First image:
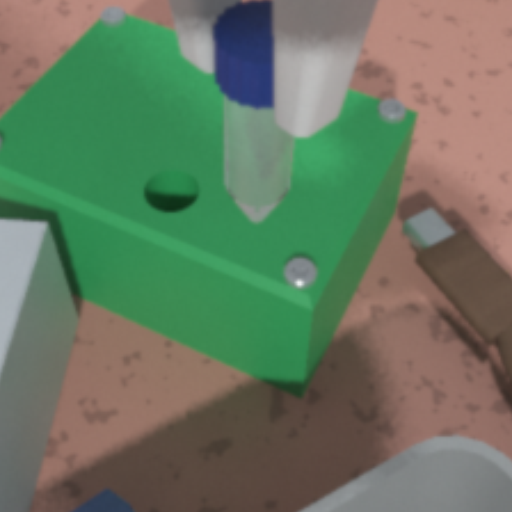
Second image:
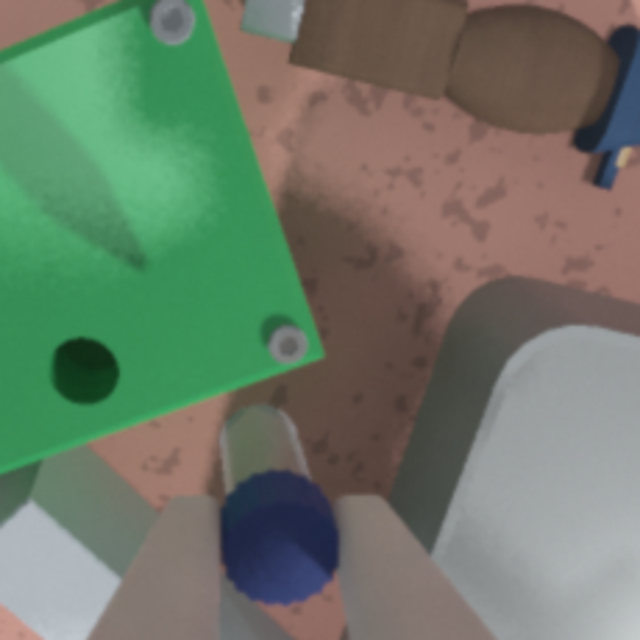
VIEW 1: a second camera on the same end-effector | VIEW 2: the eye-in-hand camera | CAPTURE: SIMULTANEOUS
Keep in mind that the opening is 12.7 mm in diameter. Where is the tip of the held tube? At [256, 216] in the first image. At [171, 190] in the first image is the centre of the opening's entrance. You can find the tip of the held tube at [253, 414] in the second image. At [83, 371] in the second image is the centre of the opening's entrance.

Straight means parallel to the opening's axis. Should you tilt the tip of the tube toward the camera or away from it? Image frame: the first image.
toward
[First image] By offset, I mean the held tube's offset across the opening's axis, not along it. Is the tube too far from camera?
No
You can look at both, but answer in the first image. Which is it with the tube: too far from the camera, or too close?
Too close to the camera, 23.8 mm.
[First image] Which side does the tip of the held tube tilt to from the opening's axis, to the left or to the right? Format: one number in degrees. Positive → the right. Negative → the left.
-1
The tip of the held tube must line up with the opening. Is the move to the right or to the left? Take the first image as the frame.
Left
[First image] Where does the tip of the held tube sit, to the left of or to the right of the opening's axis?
Right
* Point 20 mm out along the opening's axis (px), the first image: [164, 128]
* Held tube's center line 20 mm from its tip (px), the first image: [258, 146]
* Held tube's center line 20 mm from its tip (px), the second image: [263, 466]
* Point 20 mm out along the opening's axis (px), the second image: [69, 411]
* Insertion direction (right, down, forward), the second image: [-0.03, -0.44, 0.90]
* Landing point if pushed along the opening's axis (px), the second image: [248, 377]
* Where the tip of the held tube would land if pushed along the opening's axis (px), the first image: [255, 272]
